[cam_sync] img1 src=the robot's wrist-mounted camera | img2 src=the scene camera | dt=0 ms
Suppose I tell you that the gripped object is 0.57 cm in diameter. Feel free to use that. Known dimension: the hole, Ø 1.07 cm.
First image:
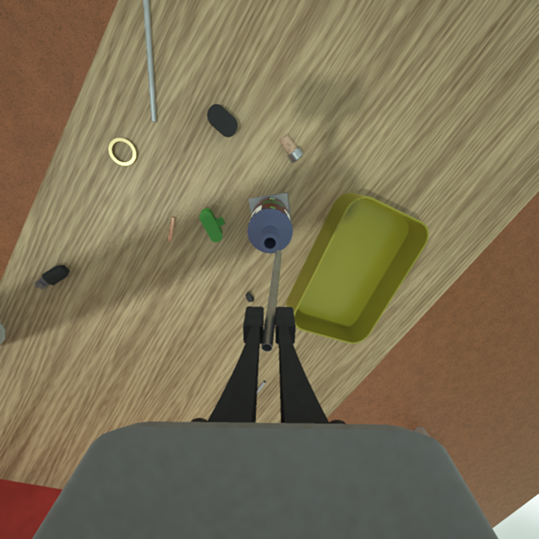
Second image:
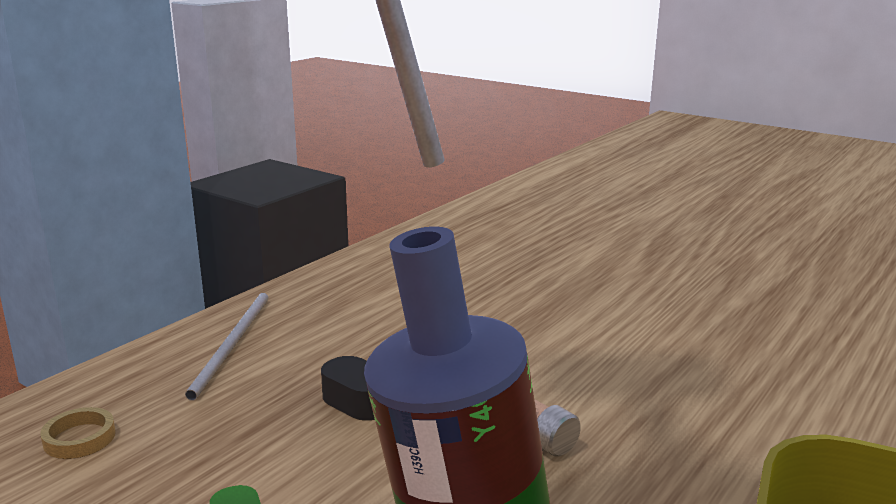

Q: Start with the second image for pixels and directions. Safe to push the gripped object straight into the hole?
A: No. Swing the gripped object's back end 5 degrees right and 6 degrees away from the camera, pivoting on its tip. Shift the gripped object 7.0 mm left and 2.3 mm away from the camera. Then push it straight in.
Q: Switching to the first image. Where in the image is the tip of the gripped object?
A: (278, 253)
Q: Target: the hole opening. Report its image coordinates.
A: (269, 243)
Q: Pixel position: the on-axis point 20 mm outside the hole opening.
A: (269, 250)
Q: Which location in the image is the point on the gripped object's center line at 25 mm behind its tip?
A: (276, 268)
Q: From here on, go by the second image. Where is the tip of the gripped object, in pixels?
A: (433, 162)
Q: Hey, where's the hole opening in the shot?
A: (421, 239)
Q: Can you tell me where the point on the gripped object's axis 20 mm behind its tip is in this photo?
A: (413, 89)
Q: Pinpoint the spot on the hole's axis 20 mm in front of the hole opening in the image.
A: (407, 169)
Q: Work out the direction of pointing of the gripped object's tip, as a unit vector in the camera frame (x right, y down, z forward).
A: [0.25, 0.84, 0.48]
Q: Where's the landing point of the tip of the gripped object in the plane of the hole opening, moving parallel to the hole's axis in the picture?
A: (447, 237)
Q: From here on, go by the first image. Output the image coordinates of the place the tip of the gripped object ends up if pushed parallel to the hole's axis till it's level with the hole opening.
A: (277, 244)
